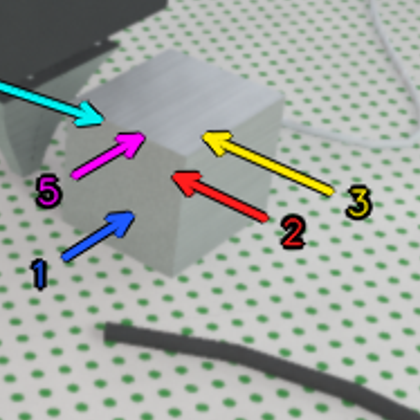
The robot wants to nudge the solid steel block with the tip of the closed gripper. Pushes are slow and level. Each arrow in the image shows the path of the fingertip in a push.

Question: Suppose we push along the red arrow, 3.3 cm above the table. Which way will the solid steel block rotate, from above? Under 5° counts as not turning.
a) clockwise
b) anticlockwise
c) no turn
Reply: a
